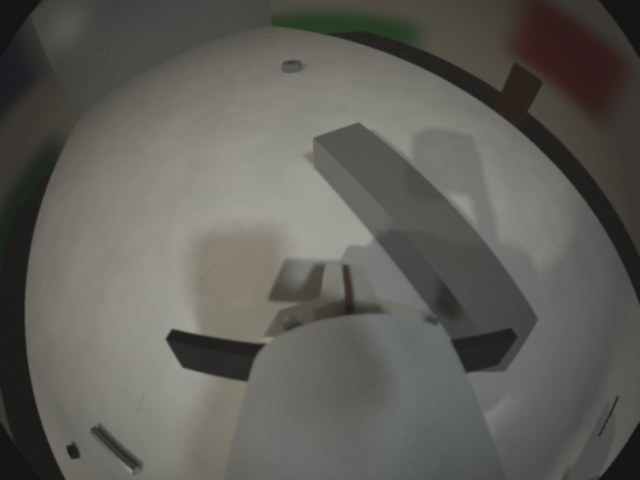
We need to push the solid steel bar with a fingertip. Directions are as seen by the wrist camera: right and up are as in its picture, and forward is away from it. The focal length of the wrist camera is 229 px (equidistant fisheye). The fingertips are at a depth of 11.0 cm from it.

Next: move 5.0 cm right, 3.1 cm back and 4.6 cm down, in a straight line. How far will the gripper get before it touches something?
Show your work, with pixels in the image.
Path of the gripper's tip: (344, 278) to (454, 380)
Height above the table: 1.4 cm to 1.9 cm
Nothing is in the way.
Answer: All the way

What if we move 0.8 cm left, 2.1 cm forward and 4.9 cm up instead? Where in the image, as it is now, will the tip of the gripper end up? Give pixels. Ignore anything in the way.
(327, 188)

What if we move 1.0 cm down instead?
(344, 298)
